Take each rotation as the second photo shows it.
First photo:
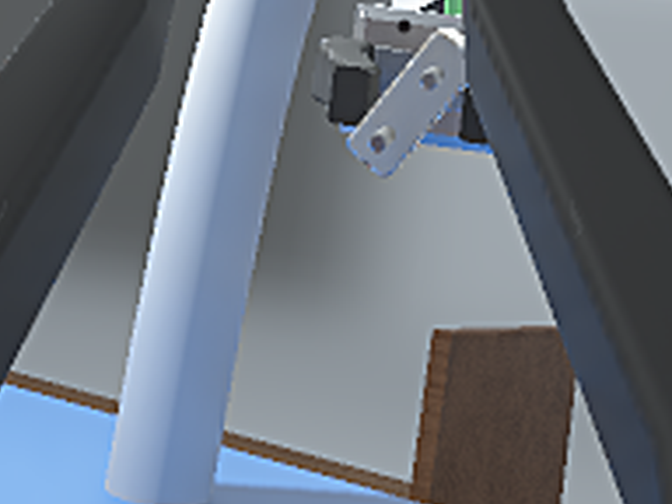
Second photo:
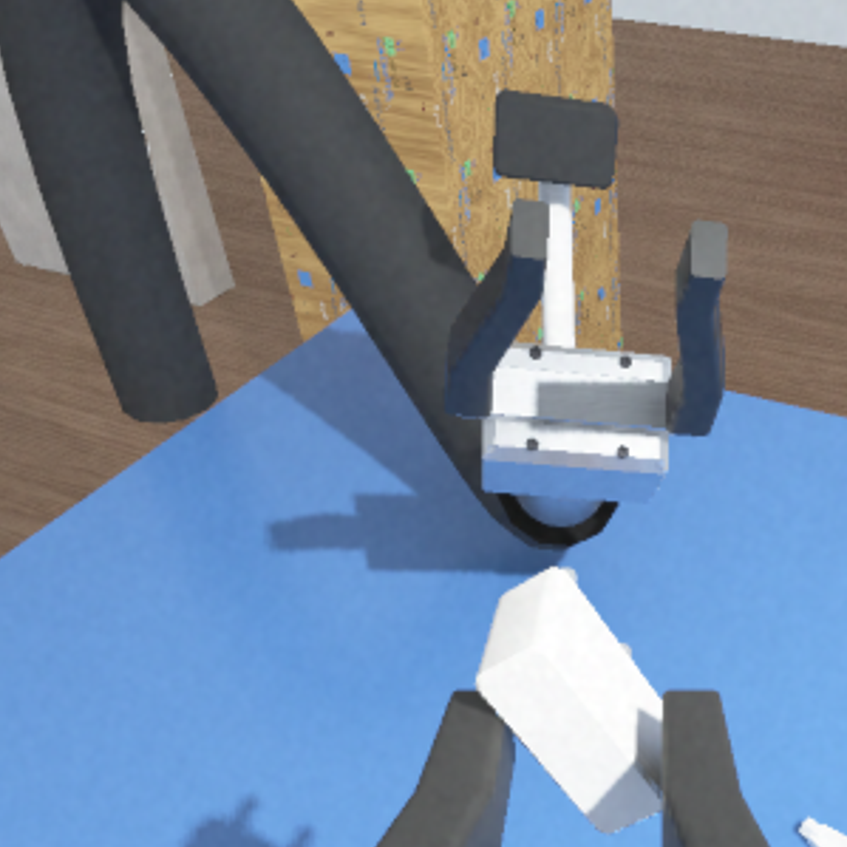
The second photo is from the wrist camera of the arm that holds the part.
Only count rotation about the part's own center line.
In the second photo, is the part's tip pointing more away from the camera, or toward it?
Away
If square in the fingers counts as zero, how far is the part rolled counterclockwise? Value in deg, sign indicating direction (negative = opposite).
32
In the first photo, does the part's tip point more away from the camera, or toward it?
Toward
